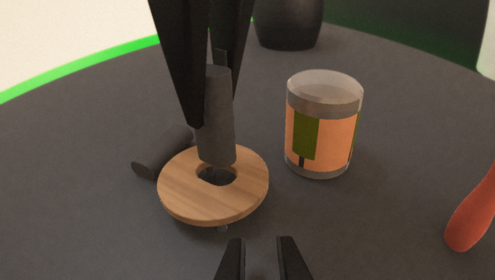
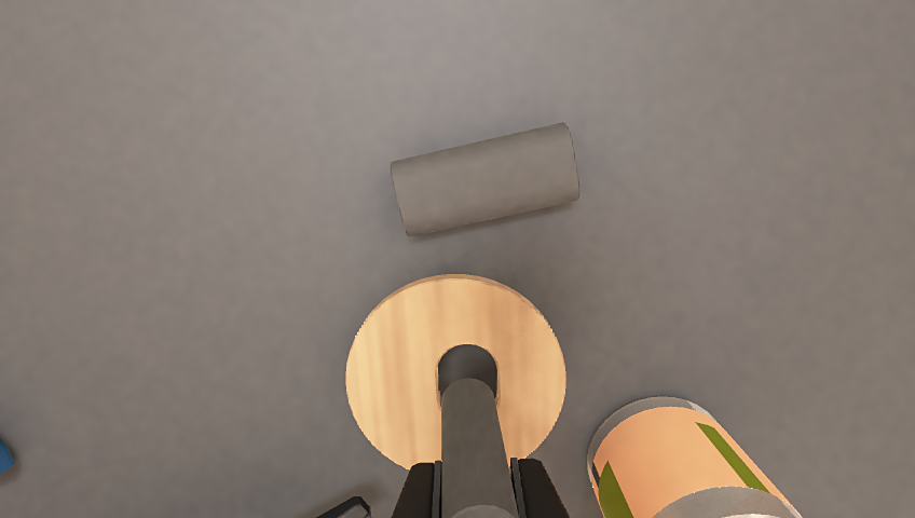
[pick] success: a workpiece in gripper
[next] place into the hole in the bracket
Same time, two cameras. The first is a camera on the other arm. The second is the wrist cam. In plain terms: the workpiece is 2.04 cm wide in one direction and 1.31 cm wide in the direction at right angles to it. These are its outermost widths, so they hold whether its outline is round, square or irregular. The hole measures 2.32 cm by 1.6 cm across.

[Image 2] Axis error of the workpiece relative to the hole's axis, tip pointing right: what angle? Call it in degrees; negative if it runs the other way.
-2
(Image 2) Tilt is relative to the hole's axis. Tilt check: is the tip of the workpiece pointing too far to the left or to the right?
left
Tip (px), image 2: (468, 415)
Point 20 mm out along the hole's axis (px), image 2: (469, 426)
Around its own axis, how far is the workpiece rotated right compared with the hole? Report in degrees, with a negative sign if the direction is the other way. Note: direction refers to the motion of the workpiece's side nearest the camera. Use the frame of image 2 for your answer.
0
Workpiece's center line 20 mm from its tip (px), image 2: (473, 464)
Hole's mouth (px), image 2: (467, 385)
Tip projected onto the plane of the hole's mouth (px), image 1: (219, 173)
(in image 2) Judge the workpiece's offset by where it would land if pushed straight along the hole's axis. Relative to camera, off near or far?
Far
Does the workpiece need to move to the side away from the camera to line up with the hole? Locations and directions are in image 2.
No
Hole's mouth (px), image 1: (216, 171)
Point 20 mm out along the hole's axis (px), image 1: (211, 141)
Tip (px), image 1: (217, 157)
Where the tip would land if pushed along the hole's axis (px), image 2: (468, 393)
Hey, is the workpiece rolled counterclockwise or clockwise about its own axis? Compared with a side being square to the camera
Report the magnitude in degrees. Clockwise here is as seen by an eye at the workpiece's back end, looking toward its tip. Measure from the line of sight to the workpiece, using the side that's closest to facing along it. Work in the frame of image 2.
Clockwise, 2 deg
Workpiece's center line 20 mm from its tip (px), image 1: (213, 122)
